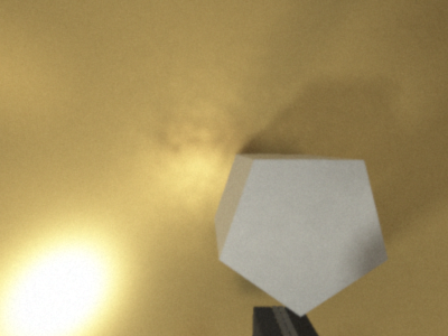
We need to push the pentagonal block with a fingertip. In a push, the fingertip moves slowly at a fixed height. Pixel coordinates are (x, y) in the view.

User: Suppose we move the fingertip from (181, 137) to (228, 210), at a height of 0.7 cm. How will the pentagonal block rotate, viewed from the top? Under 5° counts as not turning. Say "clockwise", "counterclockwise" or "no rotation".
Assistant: counterclockwise
